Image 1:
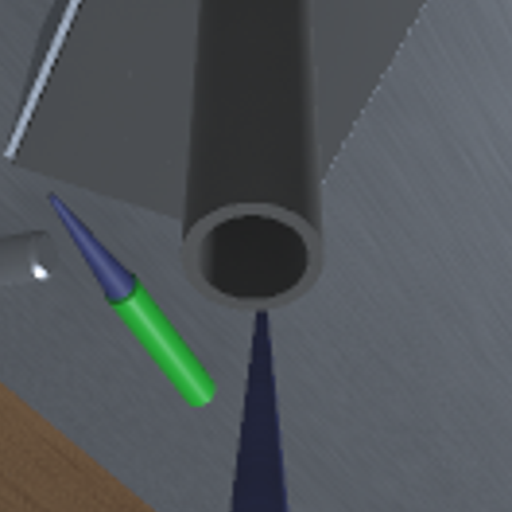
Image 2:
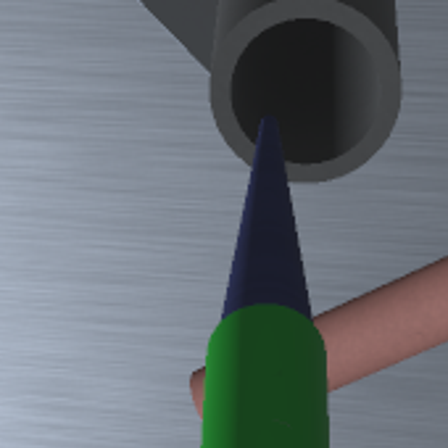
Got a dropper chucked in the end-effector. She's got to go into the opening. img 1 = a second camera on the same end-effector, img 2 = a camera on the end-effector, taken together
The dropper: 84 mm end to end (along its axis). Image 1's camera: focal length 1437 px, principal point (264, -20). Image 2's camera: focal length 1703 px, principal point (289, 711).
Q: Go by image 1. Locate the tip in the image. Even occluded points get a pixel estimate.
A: (261, 314)
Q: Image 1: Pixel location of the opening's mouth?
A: (252, 258)
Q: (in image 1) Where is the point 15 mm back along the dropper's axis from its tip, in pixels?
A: (260, 419)
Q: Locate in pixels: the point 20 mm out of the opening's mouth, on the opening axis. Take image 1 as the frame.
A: (251, 394)
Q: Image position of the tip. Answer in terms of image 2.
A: (269, 123)
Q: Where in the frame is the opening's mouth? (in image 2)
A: (305, 93)
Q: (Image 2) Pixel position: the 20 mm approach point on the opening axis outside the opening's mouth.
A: (303, 206)
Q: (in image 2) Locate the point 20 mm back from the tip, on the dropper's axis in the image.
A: (267, 243)
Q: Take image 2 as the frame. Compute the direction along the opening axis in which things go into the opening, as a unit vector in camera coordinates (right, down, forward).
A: [0.01, -0.69, 0.72]
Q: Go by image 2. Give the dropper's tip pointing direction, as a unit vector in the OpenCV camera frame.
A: [0.00, -0.69, 0.72]
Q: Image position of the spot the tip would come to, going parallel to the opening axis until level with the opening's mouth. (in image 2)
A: (270, 91)
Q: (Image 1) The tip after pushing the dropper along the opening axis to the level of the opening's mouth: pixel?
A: (262, 276)
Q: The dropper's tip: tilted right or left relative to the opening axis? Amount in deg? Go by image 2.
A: 1 degree left
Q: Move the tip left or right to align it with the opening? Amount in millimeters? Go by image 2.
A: 2.9 mm right
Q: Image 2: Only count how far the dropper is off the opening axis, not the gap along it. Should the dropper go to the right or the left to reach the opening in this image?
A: The right
